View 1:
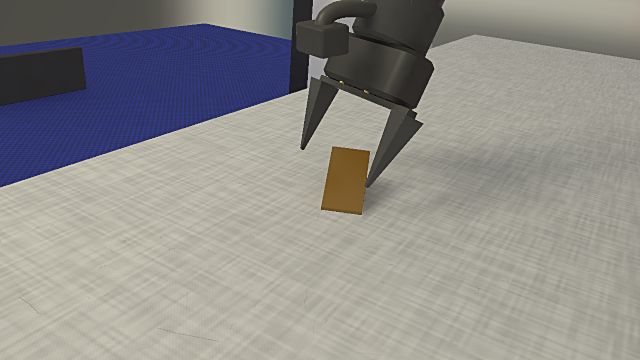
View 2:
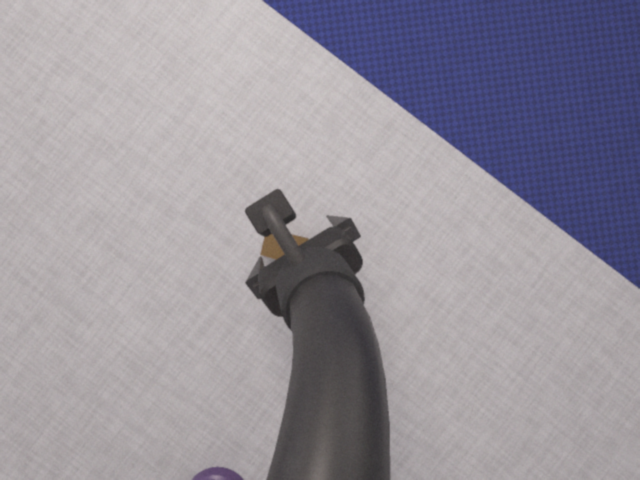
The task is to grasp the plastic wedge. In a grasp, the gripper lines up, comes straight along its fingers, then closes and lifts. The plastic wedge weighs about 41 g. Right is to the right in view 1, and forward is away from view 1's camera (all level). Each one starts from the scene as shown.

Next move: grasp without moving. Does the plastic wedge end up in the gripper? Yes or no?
No

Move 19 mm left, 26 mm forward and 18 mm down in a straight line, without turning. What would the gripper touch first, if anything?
The plastic wedge

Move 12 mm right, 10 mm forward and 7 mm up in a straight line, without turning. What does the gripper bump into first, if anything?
Nothing
